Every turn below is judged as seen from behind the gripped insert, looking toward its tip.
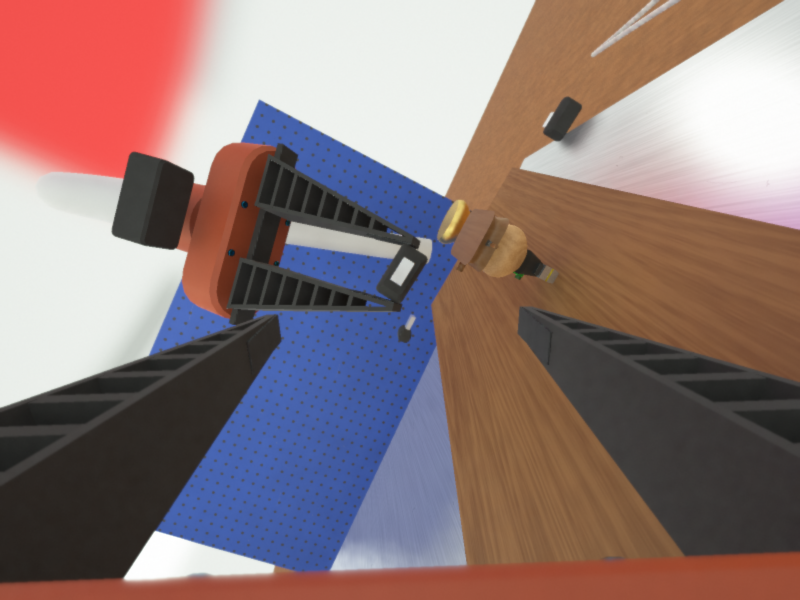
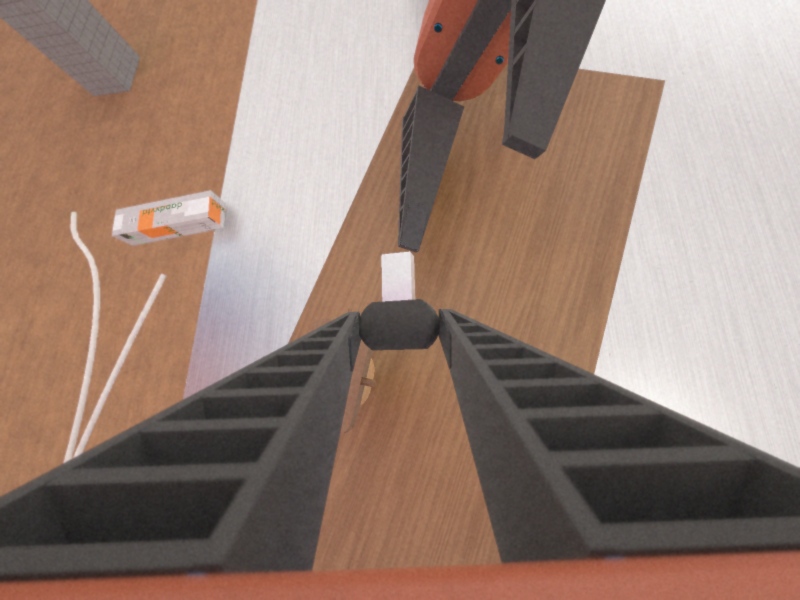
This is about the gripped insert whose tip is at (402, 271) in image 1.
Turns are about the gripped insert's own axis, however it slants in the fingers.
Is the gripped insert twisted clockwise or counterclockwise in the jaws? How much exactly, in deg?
Counterclockwise, 16 deg
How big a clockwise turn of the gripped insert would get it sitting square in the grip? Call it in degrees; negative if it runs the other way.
+16
